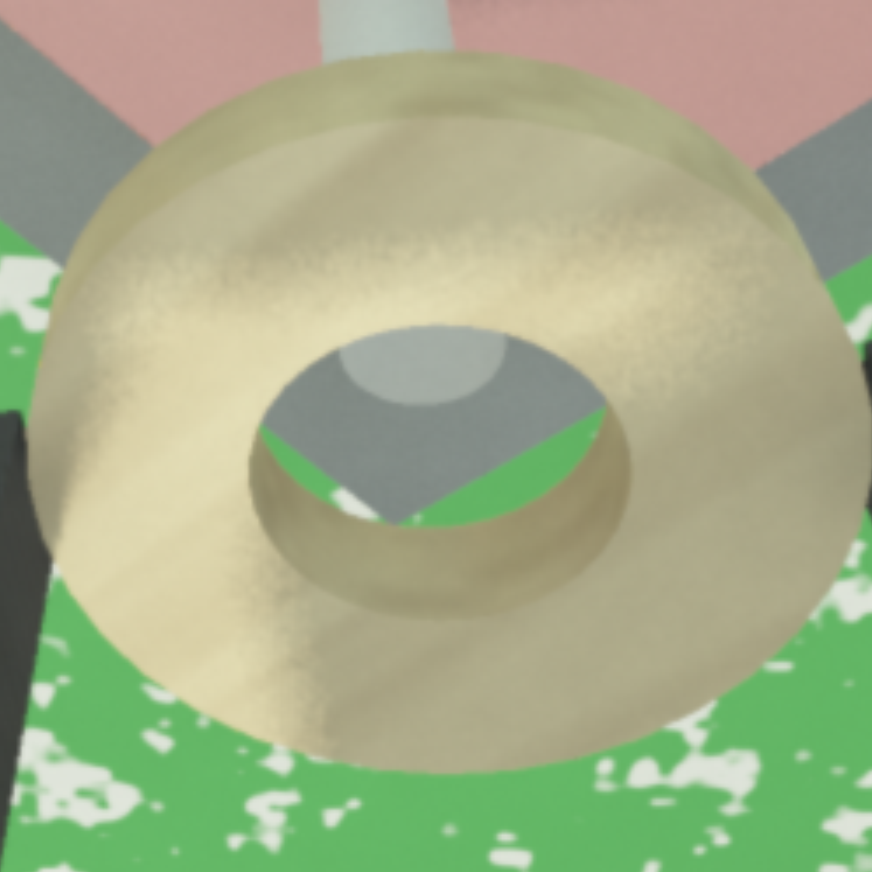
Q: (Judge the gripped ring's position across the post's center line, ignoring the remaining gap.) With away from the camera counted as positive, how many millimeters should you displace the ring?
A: 1 mm

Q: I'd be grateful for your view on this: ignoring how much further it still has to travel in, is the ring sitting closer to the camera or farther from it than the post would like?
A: closer

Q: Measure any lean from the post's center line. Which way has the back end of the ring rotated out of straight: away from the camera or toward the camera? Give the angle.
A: Toward the camera, 8°
